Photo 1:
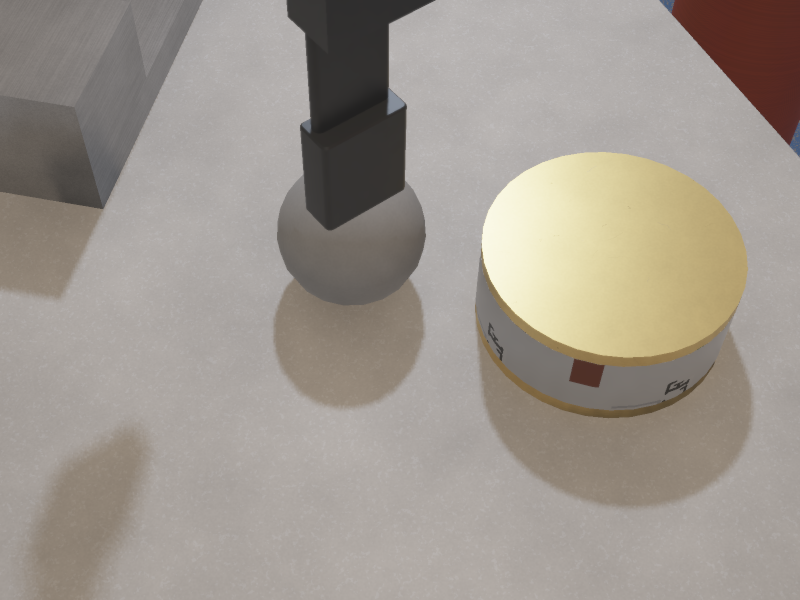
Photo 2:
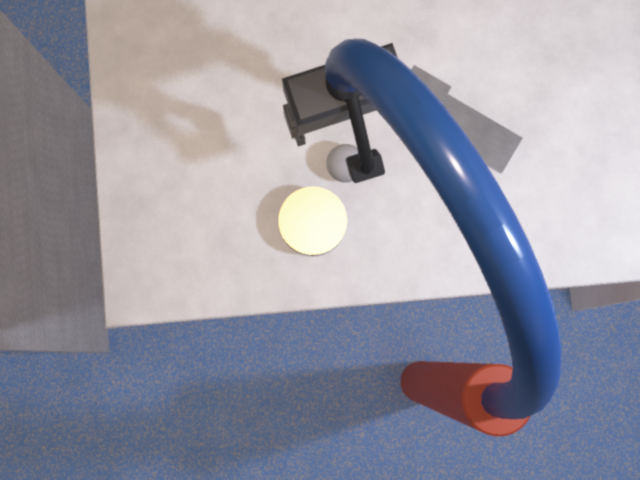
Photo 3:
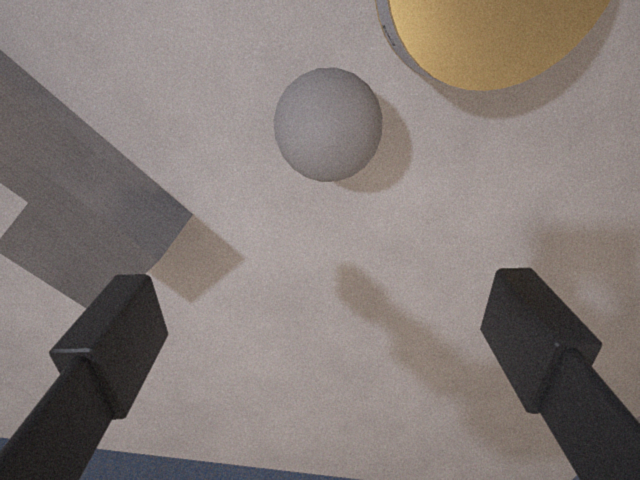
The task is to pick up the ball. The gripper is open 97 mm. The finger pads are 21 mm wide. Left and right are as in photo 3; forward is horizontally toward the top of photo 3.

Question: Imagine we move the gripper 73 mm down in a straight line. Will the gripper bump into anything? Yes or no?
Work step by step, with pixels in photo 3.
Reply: Path of the gripper's tip: [323, 303] to [321, 205]
Height above the table: 109 mm to 36 mm
Nothing is in the way.
Answer: No
